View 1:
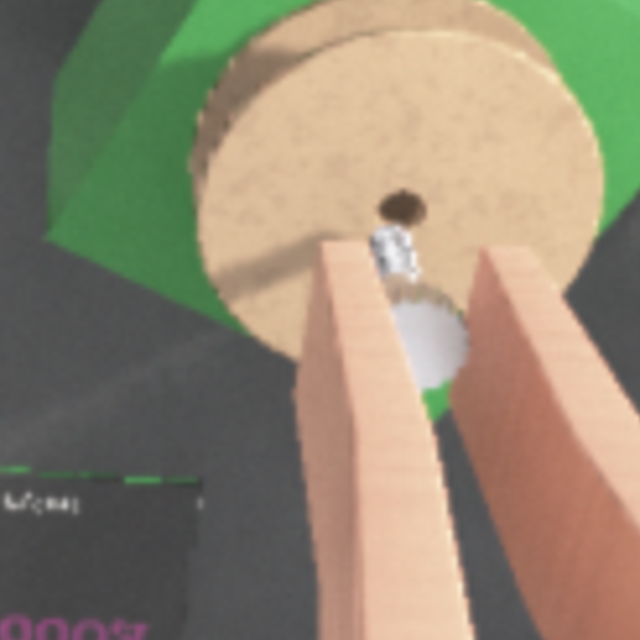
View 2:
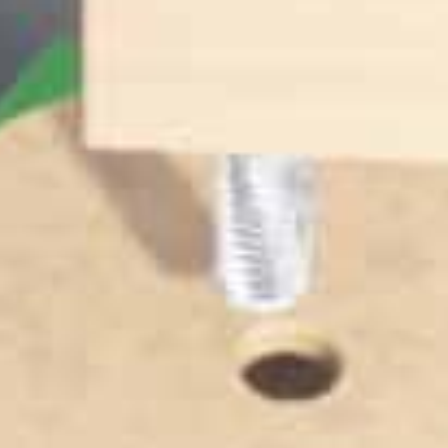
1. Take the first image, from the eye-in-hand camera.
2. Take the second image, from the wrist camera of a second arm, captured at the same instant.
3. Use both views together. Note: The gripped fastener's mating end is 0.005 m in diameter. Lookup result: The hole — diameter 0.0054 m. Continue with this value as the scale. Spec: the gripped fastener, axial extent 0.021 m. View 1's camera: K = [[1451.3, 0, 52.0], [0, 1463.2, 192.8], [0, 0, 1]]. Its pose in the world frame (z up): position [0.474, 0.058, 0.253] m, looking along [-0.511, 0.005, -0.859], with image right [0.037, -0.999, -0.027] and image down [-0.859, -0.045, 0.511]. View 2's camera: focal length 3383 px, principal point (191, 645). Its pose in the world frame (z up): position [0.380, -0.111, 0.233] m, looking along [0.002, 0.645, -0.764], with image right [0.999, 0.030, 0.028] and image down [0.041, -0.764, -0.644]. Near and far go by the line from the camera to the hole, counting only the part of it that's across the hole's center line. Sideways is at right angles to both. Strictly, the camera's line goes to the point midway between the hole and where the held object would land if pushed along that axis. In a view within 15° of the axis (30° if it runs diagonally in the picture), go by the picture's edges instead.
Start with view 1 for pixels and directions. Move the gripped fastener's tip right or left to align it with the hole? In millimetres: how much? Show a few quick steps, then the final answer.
Leading end at (388, 241), hole at (400, 212)
Gap along the axis ≈ 3.9 mm
Pushed straight in, it lands at (383, 224)
Its miss has a component of 20.0 px left
Scale that way ≈ 8.57 px/mm
Offset = 20.0 / 8.57 = 2.3 mm
So: Right, 2.3 mm
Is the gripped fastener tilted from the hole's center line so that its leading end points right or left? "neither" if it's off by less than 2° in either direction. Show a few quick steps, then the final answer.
Leading end at (388, 241)
20 mm back along its center line: (411, 344)
If it were straight, that would be at (421, 344)
The difference has a component of 9.7 px left
At about 9.67 px/mm, that's 9.7 / 9.67 = 1.0 mm
Its rear end leans asin(1.0 / 20) = 3° that way, so its leading end points right
So: Right
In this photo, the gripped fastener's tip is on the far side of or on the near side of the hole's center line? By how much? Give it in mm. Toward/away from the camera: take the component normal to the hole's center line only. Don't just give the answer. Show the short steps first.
View 1: leading end at (388, 241), hole at (400, 212)
View 2: leading end at (259, 282), hole at (289, 361)
Let g be the gap along the axis, d the offset away from view 1's camera, and s the offset to the right in view 1
s ≈ -2.3 mm
In view 1 it looks 2.9 mm out along the axis: 0.55 g + 0.84 d + 0.01 s = 2.9
In view 2 it looks 4.0 mm out along the axis: 0.71 g - 0.31 d - 0.63 s = 4.0
Solving: g = 4.0 mm, d = 0.9 mm
So: Far side, 0.9 mm
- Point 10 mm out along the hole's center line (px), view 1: (416, 258)
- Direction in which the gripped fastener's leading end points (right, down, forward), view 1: [0.08, -0.51, 0.86]
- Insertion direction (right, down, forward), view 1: [0.03, -0.51, 0.86]
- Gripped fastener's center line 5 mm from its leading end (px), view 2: (264, 207)
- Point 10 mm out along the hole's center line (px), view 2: (298, 220)
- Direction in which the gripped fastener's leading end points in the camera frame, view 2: [-0.03, 0.69, 0.73]
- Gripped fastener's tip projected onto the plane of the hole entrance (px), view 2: (256, 336)
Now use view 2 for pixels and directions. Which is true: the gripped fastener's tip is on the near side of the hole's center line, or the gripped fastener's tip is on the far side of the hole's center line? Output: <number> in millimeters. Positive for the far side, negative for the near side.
1.7
